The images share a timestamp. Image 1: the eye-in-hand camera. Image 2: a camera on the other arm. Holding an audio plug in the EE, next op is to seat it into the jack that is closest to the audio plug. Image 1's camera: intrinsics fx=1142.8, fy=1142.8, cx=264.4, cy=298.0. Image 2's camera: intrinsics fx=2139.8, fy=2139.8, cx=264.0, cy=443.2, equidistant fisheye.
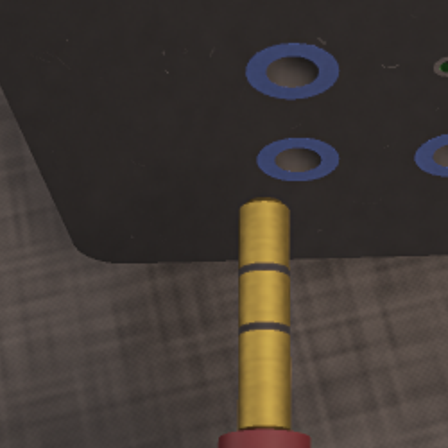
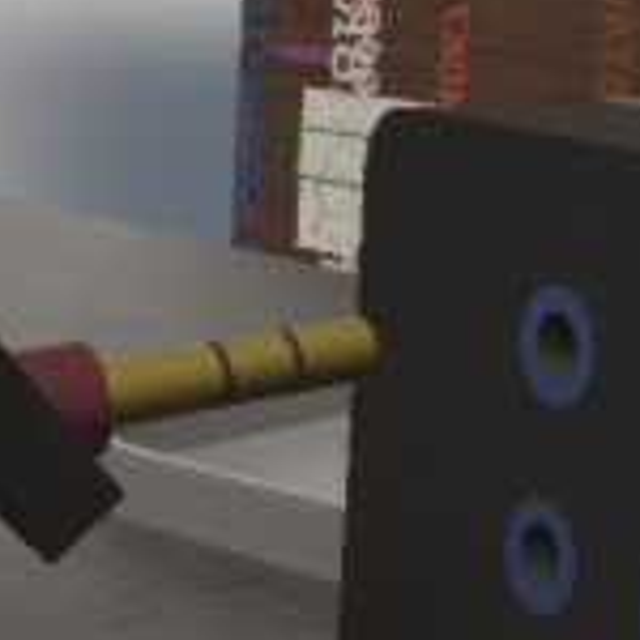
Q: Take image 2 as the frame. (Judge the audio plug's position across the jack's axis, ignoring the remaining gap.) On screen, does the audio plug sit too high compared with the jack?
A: Yes
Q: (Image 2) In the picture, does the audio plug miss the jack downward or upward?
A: It misses upward in the picture.
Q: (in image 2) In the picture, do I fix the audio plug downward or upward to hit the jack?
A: Fix it downward in the picture.
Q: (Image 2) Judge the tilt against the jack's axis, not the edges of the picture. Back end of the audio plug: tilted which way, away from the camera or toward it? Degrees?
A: Away from the camera, 2°
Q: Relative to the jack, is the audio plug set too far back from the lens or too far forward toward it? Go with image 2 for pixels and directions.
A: Too far back from the lens, 3.6 mm.
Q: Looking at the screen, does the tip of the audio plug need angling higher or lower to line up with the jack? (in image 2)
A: Lower
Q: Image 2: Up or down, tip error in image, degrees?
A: Up 6°
